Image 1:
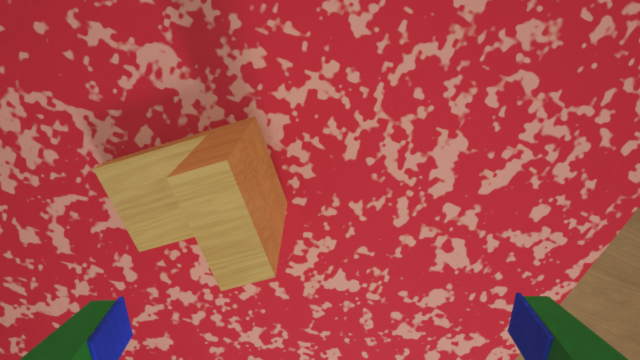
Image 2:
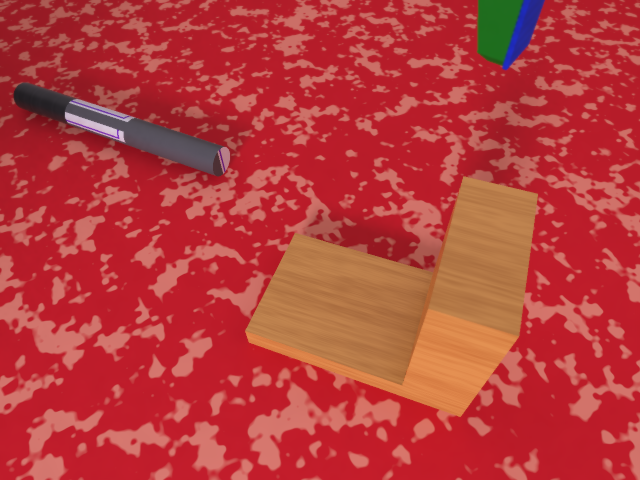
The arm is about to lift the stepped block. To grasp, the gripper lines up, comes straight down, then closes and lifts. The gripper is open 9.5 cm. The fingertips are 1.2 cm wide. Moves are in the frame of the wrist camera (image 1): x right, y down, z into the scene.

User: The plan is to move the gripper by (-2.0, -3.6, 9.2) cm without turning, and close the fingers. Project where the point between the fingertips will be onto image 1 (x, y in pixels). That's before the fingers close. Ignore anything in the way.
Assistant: (278, 174)

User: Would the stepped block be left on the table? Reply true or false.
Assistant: false

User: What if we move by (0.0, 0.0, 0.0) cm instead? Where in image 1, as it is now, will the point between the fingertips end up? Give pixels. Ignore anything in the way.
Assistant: (320, 314)

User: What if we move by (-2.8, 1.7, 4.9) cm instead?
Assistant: (245, 313)

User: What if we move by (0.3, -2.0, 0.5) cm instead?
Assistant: (332, 229)

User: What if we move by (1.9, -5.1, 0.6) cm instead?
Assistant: (390, 111)

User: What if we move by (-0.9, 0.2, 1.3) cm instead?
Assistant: (289, 304)

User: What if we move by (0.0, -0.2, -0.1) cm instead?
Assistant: (320, 308)
